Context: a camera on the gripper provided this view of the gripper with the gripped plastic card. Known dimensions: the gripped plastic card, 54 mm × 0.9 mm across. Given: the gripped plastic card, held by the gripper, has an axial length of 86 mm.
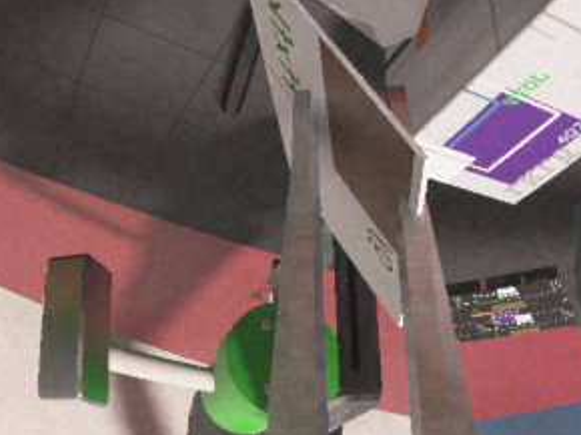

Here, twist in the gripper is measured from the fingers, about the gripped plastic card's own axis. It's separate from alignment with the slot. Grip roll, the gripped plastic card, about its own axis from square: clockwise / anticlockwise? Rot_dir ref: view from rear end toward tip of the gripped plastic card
anticlockwise
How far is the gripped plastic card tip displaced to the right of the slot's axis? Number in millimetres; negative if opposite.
-0.8
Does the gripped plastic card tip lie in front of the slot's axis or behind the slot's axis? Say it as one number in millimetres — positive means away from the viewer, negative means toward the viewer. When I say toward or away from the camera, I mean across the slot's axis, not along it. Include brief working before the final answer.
Tip at (342, 244), slot at (351, 292)
Gap along the axis ≈ 63.1 mm
Pushed straight in, it lands at (351, 305)
Its miss has a component of 12.7 px toward the viewer
Scale that way ≈ 2.64 px/mm
Offset = 12.7 / 2.64 = 4.8 mm
Final answer: -4.8
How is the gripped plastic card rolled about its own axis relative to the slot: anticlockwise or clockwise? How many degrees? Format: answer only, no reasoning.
30 degrees anticlockwise
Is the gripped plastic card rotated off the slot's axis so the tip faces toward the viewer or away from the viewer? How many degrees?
1 degree toward
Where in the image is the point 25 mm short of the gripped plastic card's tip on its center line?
(337, 205)
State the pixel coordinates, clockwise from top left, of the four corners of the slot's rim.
(344, 222), (352, 221), (360, 368), (351, 368)
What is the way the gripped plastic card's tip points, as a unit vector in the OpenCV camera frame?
[0.04, 0.58, 0.81]
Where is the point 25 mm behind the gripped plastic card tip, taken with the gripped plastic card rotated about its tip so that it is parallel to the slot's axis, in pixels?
(337, 206)
